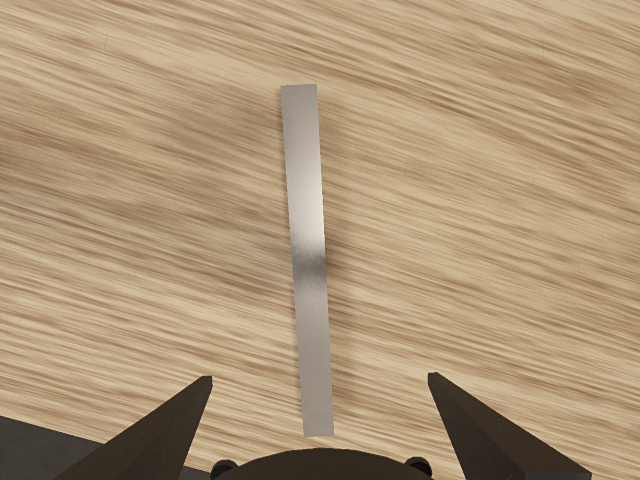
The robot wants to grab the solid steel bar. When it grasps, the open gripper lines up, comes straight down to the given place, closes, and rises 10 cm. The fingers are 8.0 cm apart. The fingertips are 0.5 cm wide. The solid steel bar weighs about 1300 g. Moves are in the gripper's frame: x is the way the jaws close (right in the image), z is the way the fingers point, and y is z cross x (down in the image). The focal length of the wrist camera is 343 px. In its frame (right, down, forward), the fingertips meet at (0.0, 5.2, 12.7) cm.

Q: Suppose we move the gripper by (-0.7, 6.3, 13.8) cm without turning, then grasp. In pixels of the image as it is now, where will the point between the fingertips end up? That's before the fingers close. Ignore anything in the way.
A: (310, 355)

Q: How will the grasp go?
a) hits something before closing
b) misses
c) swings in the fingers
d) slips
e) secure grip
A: c

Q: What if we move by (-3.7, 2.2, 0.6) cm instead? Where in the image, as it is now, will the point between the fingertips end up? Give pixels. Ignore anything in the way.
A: (229, 422)

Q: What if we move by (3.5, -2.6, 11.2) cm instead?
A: (369, 251)

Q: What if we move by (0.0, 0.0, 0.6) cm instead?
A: (320, 370)

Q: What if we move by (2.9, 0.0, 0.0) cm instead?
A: (397, 378)
